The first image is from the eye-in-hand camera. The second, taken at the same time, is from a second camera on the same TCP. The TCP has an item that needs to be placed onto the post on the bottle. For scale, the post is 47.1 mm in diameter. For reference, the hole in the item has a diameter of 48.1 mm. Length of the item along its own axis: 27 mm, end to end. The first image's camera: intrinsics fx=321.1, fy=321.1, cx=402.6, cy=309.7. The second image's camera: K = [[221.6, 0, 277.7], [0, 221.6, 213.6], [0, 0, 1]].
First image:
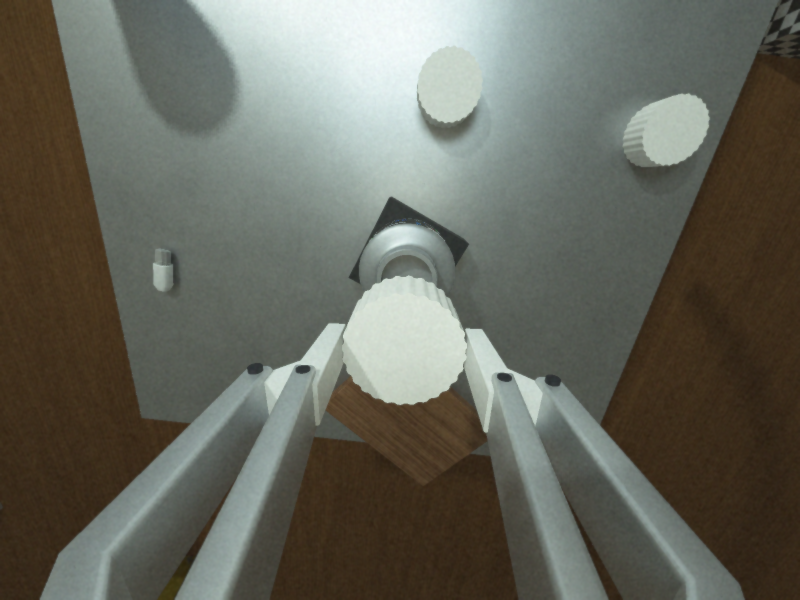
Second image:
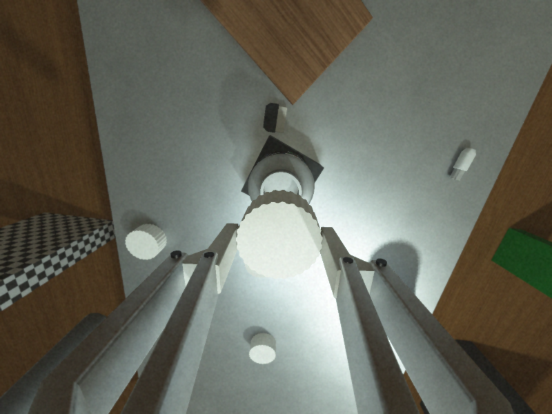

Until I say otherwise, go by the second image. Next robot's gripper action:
It's lined up and straight, so slide it straight on.
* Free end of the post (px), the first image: x=406, y=280
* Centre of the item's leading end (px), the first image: x=404, y=327
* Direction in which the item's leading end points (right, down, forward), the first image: [0.01, -0.36, 0.93]
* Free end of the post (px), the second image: x=281, y=192
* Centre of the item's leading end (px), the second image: x=279, y=225
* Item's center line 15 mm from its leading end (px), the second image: x=279, y=234
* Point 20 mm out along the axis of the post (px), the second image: x=280, y=198
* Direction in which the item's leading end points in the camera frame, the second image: [0.03, -0.36, 0.93]
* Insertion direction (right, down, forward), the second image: [0.02, -0.36, 0.93]
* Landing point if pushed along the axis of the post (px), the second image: x=281, y=193
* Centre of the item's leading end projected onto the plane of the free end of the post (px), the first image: x=406, y=280
